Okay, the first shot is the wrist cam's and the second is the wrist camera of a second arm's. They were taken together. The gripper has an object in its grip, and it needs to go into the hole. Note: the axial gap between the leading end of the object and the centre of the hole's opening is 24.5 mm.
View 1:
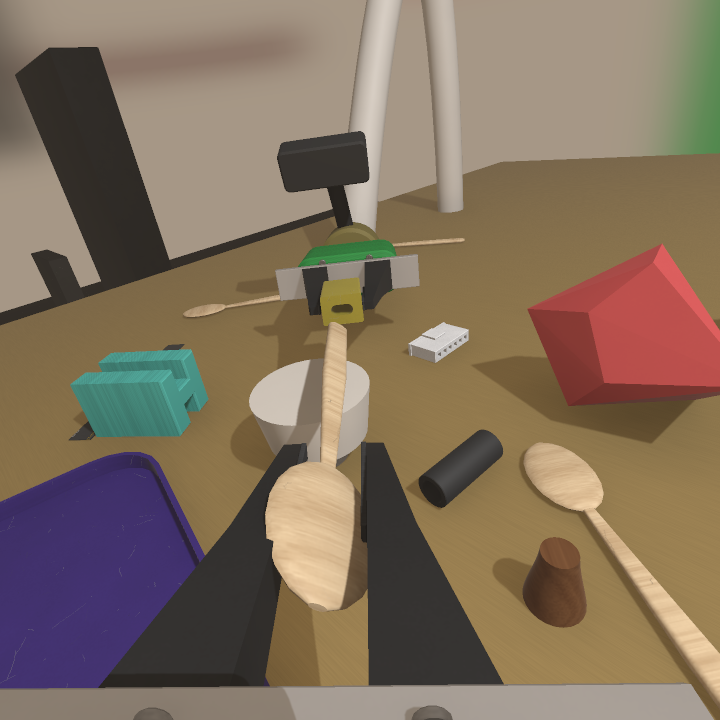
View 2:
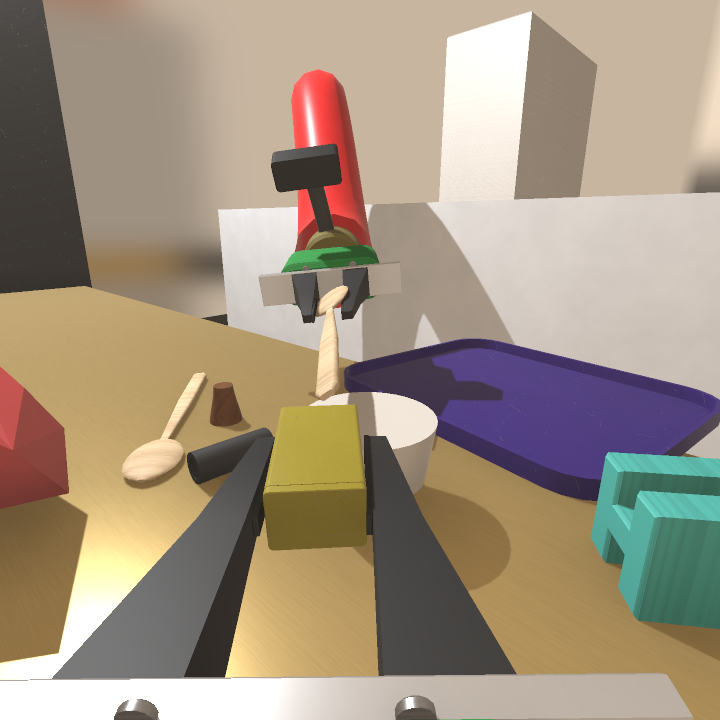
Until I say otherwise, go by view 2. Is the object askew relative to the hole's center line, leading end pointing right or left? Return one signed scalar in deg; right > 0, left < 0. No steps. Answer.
0

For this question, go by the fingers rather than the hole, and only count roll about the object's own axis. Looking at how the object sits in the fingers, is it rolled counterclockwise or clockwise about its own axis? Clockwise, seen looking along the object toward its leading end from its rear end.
Clockwise

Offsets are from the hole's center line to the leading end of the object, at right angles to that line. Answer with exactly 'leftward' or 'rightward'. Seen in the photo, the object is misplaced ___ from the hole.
rightward

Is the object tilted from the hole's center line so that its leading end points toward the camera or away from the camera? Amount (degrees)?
Toward, 1 degree

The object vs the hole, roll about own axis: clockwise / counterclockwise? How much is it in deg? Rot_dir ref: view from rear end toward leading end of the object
Clockwise, 35 degrees

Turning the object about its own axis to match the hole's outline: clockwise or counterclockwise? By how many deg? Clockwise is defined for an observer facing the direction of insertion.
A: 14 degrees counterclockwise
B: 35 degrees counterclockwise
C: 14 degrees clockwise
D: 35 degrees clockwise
B
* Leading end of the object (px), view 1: x=337, y=325
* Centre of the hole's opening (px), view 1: x=342, y=309
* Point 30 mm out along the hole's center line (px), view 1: x=341, y=327
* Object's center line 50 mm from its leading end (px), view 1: x=334, y=368
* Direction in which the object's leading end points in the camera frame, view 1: [-0.01, -0.40, 0.92]
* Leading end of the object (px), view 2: x=327, y=395
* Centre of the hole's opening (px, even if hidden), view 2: x=320, y=429
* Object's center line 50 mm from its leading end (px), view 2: x=328, y=346
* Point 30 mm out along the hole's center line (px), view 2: x=322, y=386
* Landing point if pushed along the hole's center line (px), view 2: x=326, y=432
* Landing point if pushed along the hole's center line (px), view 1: x=338, y=311

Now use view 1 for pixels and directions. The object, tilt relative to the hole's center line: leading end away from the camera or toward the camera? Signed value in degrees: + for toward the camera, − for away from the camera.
1

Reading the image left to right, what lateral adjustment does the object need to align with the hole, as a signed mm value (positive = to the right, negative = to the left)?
+1.8 mm
